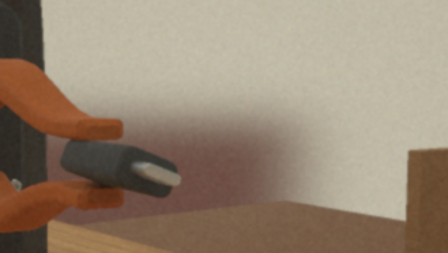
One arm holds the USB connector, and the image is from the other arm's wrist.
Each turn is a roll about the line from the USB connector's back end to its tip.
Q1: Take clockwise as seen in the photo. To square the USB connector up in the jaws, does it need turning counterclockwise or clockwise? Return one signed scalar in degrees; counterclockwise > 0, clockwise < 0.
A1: +22.6
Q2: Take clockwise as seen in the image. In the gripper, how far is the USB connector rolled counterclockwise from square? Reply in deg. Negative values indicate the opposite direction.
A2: -22.6
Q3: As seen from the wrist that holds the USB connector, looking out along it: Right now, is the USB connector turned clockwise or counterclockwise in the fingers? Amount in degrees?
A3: counterclockwise, 22.6 deg
